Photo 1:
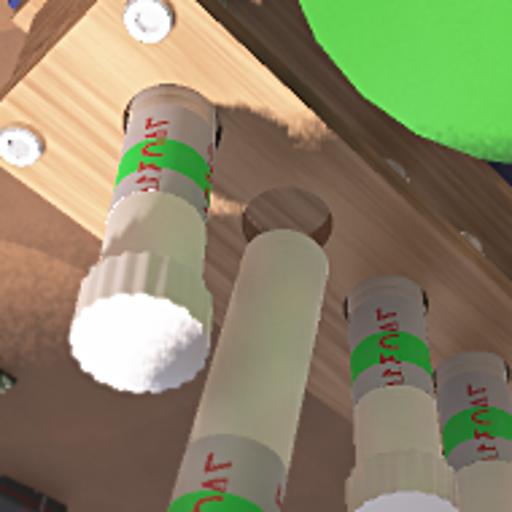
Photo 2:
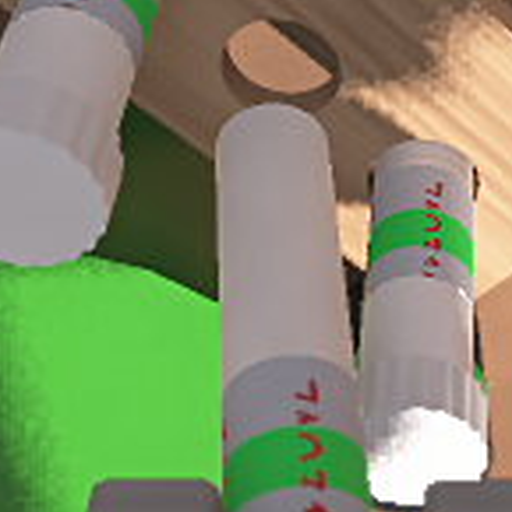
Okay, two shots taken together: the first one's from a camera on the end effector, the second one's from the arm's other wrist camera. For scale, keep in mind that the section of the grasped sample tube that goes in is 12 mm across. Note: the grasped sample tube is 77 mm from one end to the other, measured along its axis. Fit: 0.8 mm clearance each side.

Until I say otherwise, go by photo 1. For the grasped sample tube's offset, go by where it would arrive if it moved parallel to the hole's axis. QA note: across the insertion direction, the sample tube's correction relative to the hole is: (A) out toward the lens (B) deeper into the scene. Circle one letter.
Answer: B
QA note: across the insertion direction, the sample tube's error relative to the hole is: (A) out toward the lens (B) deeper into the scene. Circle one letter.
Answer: A
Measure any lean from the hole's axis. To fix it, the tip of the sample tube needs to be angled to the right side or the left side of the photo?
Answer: It needs to be angled to the left side.
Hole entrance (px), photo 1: [287, 224]
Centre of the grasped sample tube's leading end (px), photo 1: [287, 259]
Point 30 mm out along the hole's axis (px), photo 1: [285, 369]
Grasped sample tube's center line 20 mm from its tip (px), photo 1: [262, 360]
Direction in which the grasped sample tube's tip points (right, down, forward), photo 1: [0.15, -0.71, 0.69]
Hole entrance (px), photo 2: [280, 70]
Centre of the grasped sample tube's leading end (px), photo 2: [272, 143]
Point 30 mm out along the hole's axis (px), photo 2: [248, 247]
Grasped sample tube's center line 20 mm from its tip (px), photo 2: [281, 267]
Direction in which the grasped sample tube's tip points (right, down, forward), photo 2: [-0.15, -0.68, 0.72]
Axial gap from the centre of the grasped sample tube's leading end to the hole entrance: 10.8 mm
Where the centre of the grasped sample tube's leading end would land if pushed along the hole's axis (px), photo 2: [282, 86]
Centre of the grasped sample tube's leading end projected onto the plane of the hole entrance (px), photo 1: [287, 212]
